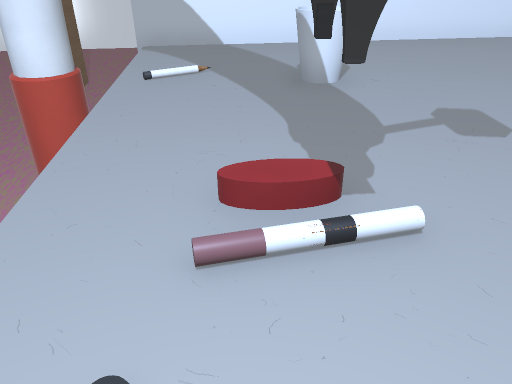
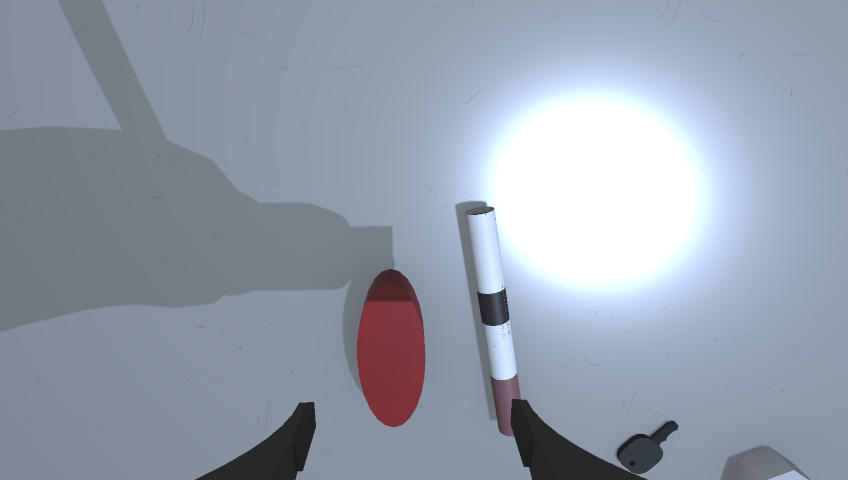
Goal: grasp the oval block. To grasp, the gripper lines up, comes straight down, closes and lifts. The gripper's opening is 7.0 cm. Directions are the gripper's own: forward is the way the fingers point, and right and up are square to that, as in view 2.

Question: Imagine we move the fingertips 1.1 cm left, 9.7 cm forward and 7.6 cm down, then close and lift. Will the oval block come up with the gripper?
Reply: No

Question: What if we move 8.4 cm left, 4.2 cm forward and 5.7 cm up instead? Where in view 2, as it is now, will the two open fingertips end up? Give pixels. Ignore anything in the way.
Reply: (117, 229) and (291, 228)

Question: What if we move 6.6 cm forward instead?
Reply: (342, 326) and (483, 325)
